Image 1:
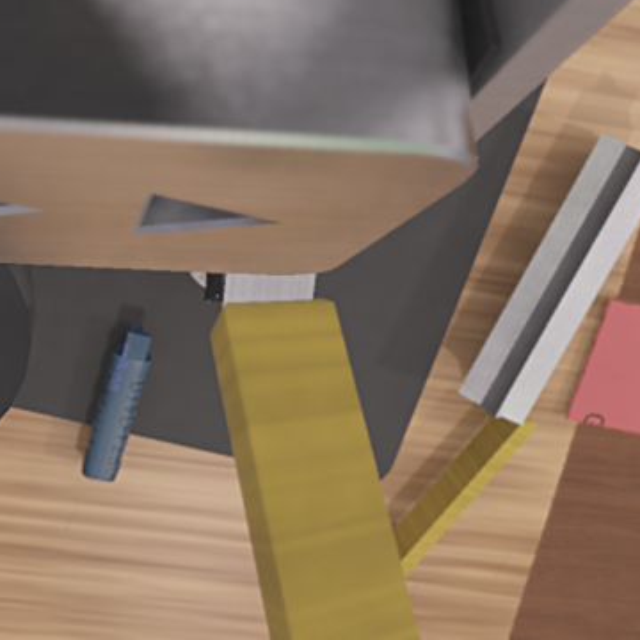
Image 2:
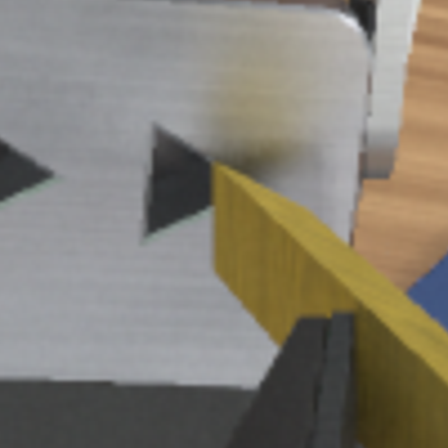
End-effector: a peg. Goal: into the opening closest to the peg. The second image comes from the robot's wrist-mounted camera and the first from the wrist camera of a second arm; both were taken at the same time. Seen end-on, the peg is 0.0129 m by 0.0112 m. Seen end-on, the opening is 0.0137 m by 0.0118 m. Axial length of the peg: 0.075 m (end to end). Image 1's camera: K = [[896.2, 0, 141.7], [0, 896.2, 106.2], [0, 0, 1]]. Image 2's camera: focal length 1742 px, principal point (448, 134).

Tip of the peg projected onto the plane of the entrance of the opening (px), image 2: (238, 188)
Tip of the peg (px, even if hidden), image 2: (243, 212)
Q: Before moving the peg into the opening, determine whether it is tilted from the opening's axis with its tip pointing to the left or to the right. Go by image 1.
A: Left
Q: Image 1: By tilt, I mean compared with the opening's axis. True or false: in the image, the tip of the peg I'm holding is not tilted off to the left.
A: False
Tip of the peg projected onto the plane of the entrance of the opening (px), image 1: (252, 221)
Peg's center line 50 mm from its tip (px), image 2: (395, 362)
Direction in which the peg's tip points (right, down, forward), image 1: [-0.17, -0.90, 0.41]
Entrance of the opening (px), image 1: (187, 218)
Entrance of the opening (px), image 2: (184, 186)
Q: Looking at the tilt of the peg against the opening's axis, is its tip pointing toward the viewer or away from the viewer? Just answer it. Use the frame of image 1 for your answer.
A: Away
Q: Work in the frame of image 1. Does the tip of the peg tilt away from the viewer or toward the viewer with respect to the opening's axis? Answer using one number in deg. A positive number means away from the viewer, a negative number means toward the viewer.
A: 2.0
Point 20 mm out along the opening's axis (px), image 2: (192, 245)
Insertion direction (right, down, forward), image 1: [0.03, -0.93, 0.37]
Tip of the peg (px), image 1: (254, 310)
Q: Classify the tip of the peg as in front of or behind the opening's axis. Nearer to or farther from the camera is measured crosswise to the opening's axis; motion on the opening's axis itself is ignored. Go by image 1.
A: Behind
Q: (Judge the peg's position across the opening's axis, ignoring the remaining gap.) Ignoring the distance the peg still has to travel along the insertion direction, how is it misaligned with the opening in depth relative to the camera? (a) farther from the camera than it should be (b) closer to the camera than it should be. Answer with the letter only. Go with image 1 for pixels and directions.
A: a
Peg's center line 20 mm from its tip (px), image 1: (306, 547)
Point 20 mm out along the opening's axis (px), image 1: (185, 441)
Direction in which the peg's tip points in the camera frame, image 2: [-0.37, -0.23, 0.90]
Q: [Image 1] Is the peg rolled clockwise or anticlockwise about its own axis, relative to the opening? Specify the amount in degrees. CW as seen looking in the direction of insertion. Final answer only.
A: Anticlockwise, 4.3°
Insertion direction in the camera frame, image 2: [-0.19, -0.29, 0.94]
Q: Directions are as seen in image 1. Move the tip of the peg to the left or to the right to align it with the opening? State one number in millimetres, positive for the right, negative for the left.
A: -6
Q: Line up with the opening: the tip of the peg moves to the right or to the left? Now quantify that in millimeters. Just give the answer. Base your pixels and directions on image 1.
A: Left, 6 mm
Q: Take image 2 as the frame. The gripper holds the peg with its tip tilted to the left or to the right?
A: The tip is tilted to the left.
